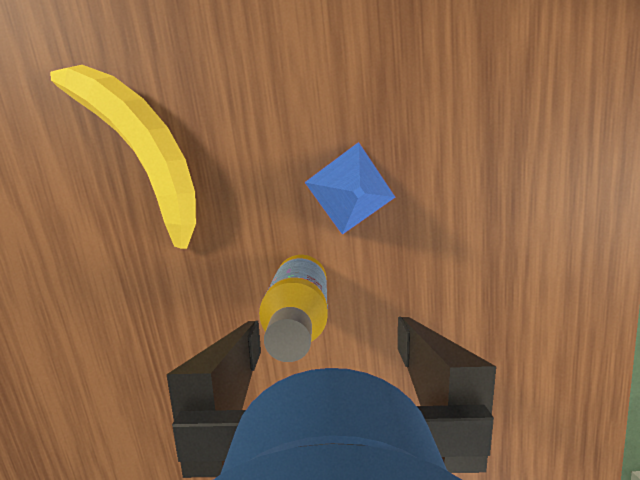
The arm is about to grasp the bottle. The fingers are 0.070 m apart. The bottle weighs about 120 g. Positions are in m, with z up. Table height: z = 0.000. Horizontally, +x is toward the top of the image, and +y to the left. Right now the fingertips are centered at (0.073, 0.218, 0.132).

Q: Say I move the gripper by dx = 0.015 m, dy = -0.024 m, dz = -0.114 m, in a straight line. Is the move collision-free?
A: No.
